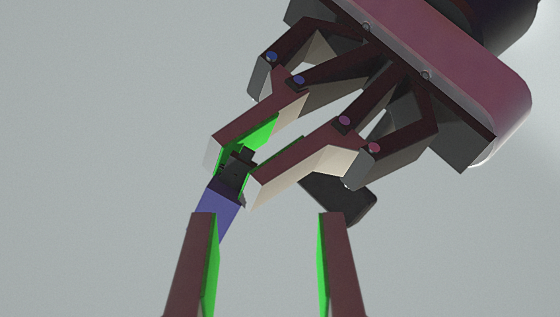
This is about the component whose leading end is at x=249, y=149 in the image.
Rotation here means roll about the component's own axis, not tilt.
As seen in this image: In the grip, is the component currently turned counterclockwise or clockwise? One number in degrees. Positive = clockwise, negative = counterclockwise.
-21
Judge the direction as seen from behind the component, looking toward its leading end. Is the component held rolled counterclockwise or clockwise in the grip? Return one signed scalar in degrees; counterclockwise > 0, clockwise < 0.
-21
